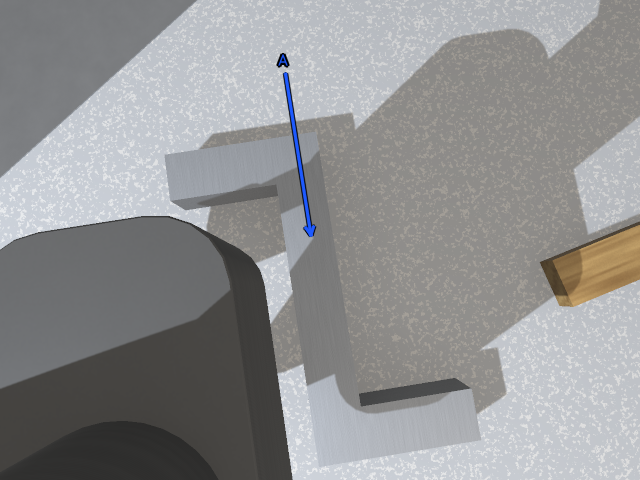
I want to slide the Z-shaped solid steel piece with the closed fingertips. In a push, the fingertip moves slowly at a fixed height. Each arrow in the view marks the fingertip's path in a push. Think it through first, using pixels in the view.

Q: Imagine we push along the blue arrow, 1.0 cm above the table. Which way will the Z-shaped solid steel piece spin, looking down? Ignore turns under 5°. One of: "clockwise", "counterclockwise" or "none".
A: Center of mass: (317, 292)
Path: (285, 73) to (310, 235)
Looking along the push, its line passes 0.1 cm left of the center of mass.
That leaves almost no lever to turn it.
Answer: none
